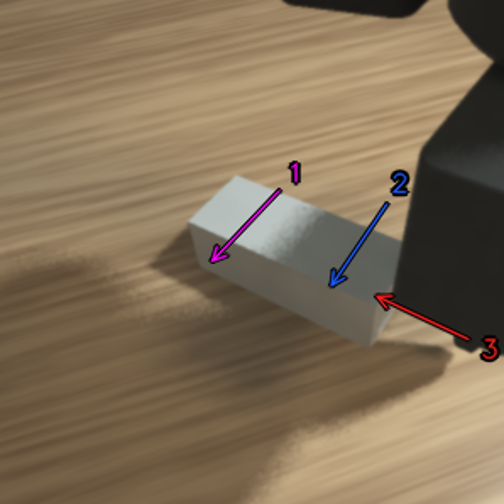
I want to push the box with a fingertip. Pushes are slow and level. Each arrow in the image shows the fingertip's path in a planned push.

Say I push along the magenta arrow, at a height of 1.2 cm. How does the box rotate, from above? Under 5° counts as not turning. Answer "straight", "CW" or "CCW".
CCW
